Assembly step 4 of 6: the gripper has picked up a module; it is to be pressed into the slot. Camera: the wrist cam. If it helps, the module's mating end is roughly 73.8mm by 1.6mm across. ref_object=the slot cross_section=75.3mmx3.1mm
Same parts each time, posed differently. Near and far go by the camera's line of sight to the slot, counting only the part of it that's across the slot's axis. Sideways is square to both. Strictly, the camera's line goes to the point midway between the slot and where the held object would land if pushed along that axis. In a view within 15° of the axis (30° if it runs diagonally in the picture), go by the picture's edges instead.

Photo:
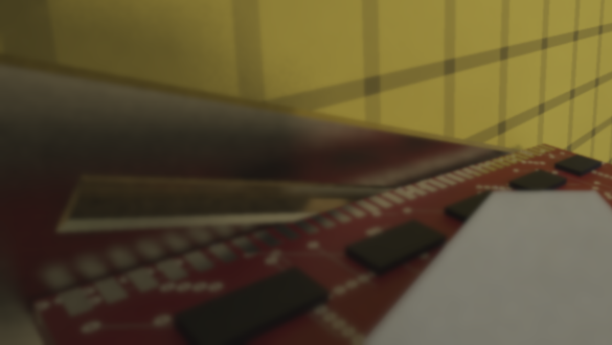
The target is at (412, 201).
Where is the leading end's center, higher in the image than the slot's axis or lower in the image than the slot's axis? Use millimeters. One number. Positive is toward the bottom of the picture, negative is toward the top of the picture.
-1.4

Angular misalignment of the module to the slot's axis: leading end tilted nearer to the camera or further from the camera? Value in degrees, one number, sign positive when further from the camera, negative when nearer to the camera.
1

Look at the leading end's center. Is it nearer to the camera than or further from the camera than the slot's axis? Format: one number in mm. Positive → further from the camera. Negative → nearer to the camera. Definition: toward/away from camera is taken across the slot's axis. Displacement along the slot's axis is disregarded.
-2.6

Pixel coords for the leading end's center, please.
(410, 189)

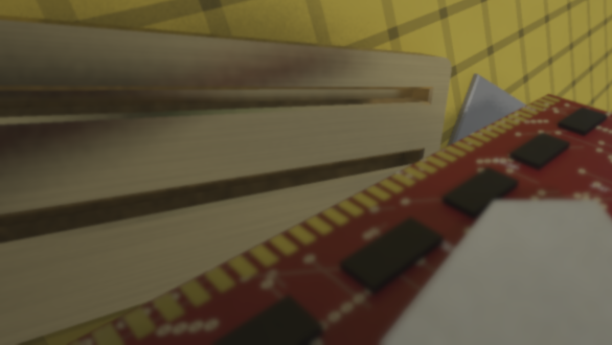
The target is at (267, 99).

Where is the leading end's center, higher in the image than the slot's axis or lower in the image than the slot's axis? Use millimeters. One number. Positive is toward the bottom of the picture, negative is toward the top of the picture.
2.4

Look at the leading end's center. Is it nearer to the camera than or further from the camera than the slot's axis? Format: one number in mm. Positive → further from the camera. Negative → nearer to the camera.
7.6

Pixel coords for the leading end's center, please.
(410, 169)

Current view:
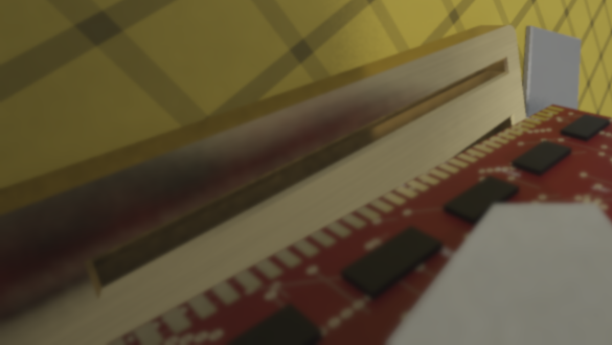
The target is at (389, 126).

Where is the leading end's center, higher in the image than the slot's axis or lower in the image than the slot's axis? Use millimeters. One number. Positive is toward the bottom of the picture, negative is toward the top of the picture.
7.7

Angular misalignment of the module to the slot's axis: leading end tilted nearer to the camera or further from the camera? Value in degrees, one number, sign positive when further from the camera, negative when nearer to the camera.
3

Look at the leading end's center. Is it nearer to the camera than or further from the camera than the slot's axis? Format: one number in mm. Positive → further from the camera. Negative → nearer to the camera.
-3.4

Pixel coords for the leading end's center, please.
(414, 182)

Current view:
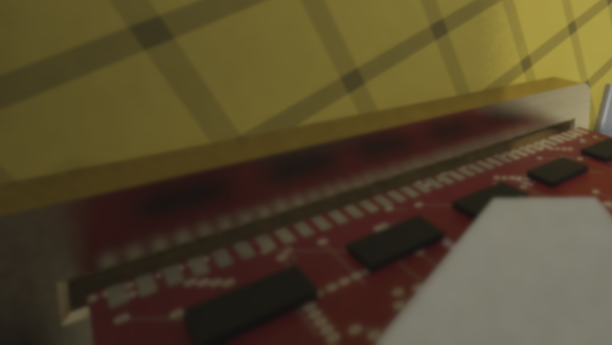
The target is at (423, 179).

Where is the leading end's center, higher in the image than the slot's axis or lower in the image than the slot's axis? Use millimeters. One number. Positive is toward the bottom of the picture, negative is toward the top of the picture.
-0.2

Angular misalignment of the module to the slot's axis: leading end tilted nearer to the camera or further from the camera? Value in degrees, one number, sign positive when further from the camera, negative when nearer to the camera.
1

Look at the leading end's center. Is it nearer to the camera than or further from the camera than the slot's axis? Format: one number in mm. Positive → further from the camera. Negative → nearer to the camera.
0.3

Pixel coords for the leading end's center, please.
(431, 181)

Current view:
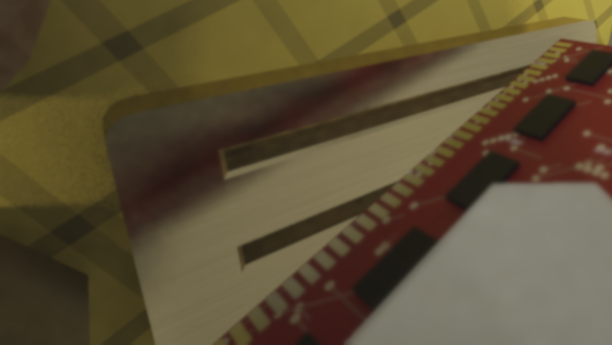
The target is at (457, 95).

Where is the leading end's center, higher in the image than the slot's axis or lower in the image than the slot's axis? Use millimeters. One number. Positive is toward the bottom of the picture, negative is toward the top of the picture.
12.7

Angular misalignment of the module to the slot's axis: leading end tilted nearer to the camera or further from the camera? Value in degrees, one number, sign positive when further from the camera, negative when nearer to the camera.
-4

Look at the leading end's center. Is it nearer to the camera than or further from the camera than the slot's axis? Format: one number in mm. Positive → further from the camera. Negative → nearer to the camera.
-10.8

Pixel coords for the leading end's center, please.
(422, 164)

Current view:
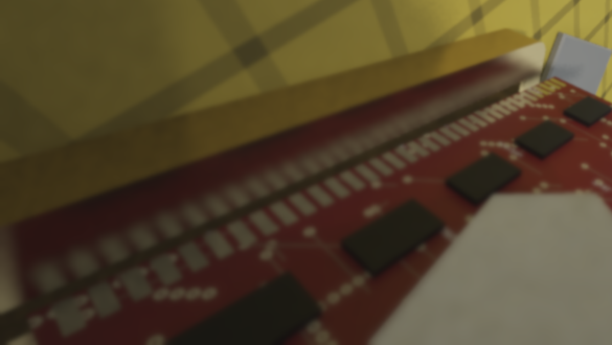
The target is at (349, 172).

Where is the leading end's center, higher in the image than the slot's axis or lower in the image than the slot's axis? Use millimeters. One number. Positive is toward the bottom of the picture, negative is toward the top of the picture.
-7.5

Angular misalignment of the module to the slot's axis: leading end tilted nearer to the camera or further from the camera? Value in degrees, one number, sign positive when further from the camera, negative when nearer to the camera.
0

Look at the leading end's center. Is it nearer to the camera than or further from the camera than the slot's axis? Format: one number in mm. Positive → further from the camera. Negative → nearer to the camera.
6.0

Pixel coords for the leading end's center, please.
(413, 143)

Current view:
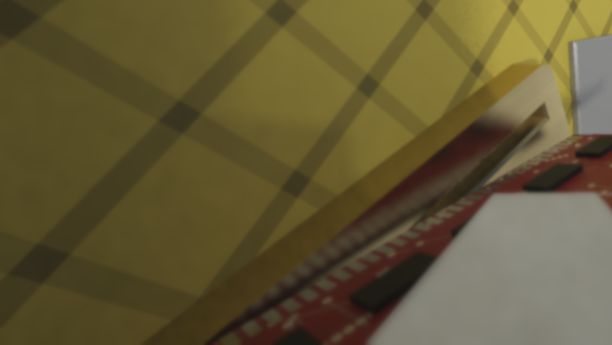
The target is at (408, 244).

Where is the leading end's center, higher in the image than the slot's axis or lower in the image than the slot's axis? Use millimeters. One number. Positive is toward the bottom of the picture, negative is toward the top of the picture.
-4.2

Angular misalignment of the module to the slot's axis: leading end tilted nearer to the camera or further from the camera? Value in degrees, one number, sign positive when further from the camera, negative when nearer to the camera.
8

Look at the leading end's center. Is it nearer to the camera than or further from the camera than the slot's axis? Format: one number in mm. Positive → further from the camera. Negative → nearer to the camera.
0.6

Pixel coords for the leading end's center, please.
(432, 220)
